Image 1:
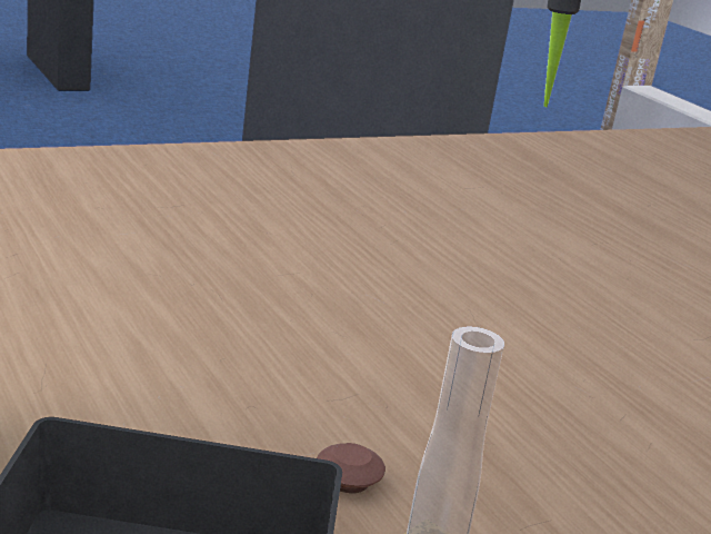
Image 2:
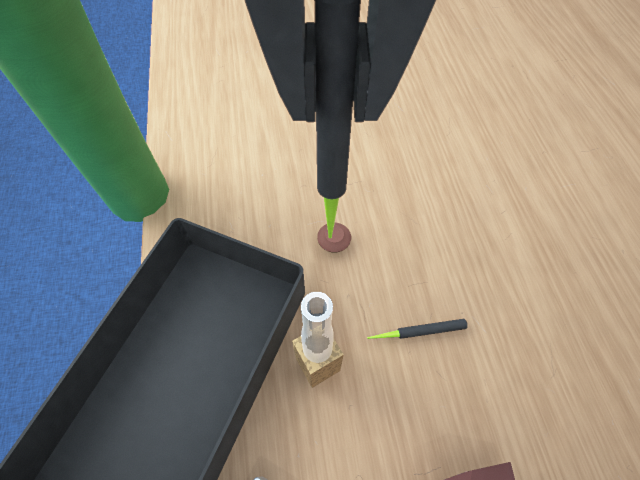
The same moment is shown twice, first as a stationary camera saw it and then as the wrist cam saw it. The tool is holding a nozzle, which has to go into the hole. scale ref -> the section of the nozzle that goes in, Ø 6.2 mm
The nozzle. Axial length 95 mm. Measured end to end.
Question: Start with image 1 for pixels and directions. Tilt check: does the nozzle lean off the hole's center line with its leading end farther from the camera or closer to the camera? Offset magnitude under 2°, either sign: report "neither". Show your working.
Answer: If it were straight, the nozzle would be seen about 76° from end-on
It's seen about 79° from end-on
Its tail end leans 79 - 76 = 3° farther from the camera, so its leading end points closer to the camera
Answer: closer
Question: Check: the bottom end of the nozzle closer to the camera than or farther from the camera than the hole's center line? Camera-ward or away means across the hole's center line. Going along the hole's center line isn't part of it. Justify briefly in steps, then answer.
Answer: Image 1: leading end at (545, 106), hole at (478, 339)
Image 2: leading end at (330, 237), hole at (316, 306)
Let g be the gap along the axis, d the offset away from image 1's camera, and s the offset to the right in image 1
s ≈ 5.8 mm
In image 1 it looks 77.1 mm out along the axis: 0.89 g + 0.45 d = 77.1
In image 2 it looks 27.6 mm out along the axis: 0.34 g + 0.8 d - 0.5 s = 27.6
Solving: g = 85.8 mm, d = 1.7 mm
Answer: farther
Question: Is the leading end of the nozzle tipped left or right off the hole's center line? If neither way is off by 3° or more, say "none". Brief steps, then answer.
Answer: Leading end at (545, 106)
30 mm back along its center line: (562, 11)
If it were straight, that would be at (565, 12)
The difference has a component of 3.5 px left
At about 3.27 px/mm, that's 3.5 / 3.27 = 1.1 mm
Its tail end leans asin(1.1 / 30) = 2° that way, so its leading end points right
Answer: none
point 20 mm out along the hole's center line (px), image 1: (488, 288)
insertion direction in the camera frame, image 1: [-0.14, 0.90, 0.40]
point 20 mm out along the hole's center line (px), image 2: (316, 293)
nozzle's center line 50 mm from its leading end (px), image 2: (333, 146)
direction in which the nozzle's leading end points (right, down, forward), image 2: [0.00, 0.54, 0.84]
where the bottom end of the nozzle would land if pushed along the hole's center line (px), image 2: (327, 308)
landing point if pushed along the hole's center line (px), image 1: (495, 340)
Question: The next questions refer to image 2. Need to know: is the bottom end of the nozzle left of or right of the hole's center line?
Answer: right
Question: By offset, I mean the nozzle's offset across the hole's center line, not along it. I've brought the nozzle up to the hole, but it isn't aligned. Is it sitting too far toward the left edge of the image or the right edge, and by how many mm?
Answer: The right edge, 6.0 mm
